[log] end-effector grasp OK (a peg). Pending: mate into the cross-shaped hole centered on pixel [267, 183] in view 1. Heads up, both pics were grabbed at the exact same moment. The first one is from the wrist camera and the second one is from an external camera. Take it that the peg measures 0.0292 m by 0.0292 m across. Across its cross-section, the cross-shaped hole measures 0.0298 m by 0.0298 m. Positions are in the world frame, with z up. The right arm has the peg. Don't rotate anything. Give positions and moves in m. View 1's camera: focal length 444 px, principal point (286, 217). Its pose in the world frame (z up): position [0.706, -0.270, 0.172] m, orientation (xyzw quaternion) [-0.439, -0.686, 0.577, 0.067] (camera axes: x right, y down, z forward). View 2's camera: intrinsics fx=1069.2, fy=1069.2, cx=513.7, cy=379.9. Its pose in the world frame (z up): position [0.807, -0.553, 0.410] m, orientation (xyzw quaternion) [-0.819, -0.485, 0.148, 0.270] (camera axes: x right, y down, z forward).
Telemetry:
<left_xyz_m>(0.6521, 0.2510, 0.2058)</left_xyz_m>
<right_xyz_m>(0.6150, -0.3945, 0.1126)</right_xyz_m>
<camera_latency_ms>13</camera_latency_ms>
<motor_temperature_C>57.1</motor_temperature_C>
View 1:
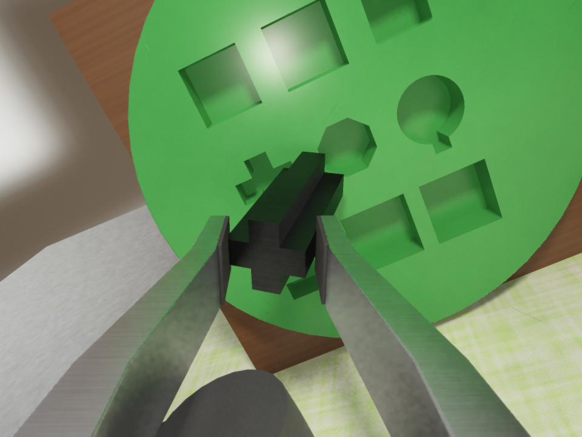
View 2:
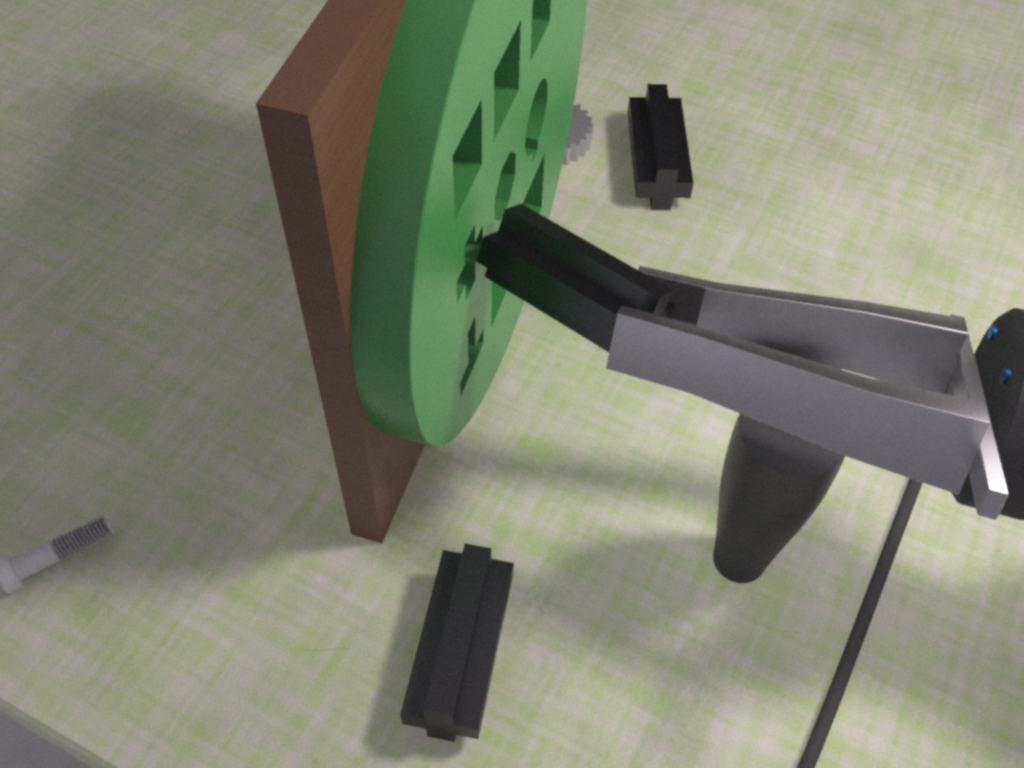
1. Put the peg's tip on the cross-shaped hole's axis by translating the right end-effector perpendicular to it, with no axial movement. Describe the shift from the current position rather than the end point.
(0.0143, -0.0151, 0.0067)
